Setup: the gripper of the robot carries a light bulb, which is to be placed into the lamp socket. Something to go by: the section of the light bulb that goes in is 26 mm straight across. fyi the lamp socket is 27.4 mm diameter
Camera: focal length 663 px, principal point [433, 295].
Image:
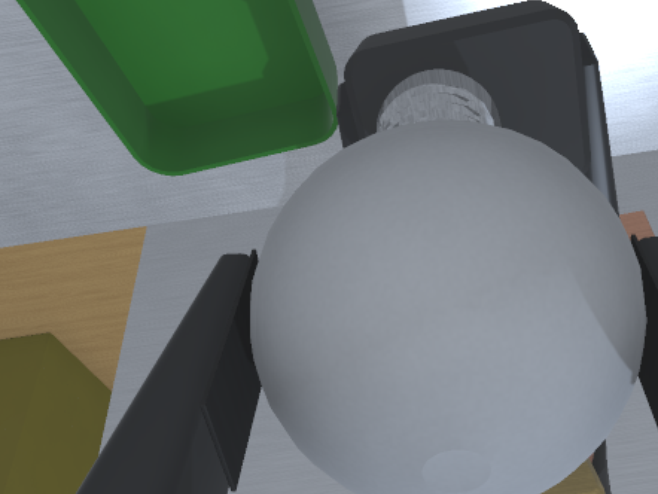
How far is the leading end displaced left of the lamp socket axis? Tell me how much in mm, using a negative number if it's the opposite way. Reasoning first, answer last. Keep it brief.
Leading end at [435, 139], lamp socket at [438, 134]
Gap along the axis ≈ 4.6 mm
Pushed straight in, it lands at [435, 134]
Its miss has a component of 3.4 px left
Scale that way ≈ 4.57 px/mm
Offset = 3.4 / 4.57 = 0.7 mm
Final answer: 0.7

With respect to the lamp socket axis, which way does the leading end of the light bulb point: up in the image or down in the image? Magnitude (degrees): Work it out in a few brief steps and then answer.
Leading end at [435, 139]
50 mm back along its center line: [444, 281]
If it were straight, that would be at [437, 227]
The difference has a component of 55.4 px down in the image
At about 6.09 px/mm, that's 55.4 / 6.09 = 9.1 mm
Its tail end leans asin(9.1 / 50) = 10° that way, so its leading end points up in the image
Final answer: up, 10 deg

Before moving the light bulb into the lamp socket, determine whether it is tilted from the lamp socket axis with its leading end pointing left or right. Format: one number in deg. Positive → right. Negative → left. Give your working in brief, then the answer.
Leading end at [435, 139]
50 mm back along its center line: [444, 281]
If it were straight, that would be at [437, 227]
The difference has a component of 7.2 px right
At about 6.68 px/mm, that's 7.2 / 6.68 = 1.1 mm
Its tail end leans asin(1.1 / 50) = 1° that way, so its leading end points left
Final answer: -1
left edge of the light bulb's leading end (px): [380, 140]
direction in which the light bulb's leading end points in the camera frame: [-0.03, -0.62, 0.79]
